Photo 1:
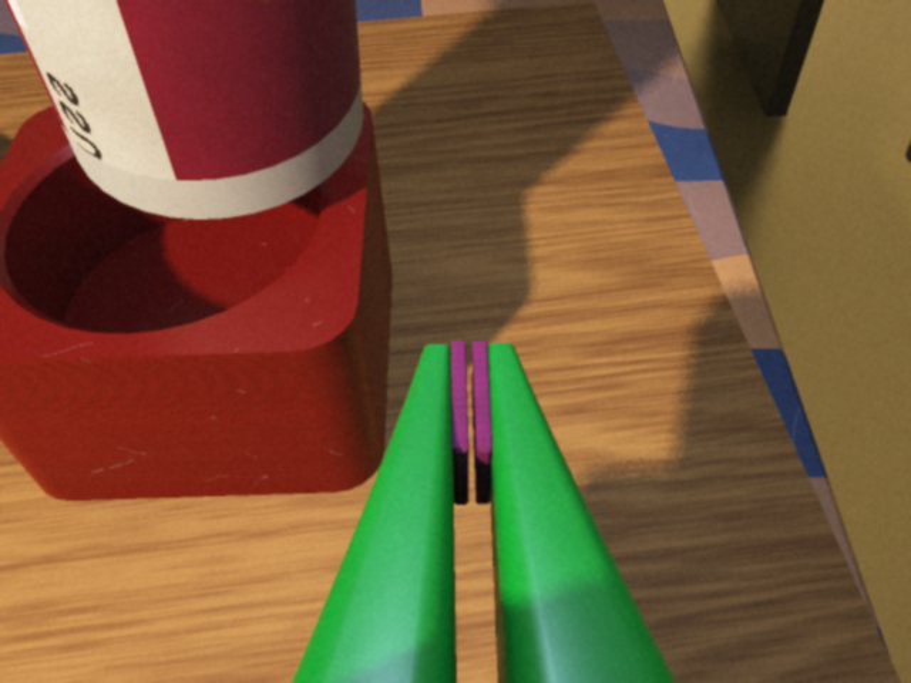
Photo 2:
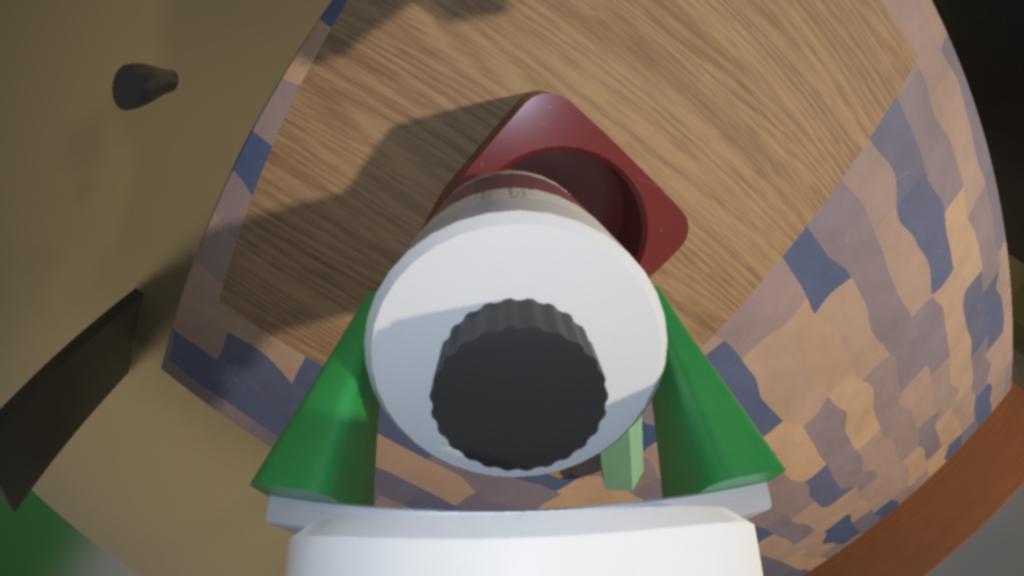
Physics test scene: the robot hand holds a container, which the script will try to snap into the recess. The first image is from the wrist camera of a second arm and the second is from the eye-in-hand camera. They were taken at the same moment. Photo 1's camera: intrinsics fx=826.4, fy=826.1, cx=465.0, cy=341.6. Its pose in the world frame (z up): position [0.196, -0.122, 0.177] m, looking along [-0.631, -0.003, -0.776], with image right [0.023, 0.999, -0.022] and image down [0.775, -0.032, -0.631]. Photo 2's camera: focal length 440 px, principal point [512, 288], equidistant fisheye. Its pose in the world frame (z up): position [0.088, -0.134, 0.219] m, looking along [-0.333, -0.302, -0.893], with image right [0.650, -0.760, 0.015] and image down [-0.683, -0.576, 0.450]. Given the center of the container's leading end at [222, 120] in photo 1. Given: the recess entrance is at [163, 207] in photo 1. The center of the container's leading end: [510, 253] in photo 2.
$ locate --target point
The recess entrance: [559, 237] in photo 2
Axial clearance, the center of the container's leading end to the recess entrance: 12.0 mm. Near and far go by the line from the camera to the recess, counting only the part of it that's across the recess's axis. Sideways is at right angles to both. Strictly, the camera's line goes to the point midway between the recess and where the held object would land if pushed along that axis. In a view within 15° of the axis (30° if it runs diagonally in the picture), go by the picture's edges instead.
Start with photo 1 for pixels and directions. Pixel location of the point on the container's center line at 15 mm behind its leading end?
[208, 64]

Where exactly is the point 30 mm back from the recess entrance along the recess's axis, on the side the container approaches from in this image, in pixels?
[116, 89]

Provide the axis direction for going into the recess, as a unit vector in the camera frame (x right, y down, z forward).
[0.02, 0.63, 0.78]

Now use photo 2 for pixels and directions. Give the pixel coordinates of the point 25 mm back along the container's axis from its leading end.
[511, 275]

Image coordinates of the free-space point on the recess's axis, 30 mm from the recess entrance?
[569, 268]

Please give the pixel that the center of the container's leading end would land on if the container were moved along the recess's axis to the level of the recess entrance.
[509, 242]

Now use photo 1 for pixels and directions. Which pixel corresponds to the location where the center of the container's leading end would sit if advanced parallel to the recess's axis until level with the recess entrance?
[235, 163]

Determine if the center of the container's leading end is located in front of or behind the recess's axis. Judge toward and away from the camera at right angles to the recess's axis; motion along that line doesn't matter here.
Behind

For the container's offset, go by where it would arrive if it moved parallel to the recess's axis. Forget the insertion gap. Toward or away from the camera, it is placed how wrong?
Too far away from the camera

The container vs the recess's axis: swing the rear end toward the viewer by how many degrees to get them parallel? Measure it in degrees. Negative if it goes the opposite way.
-6.1

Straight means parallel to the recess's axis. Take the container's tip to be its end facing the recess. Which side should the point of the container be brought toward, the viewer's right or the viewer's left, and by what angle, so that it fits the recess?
The viewer's right, 1.7°

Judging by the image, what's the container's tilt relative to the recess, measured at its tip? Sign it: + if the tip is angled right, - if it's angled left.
-1.7°
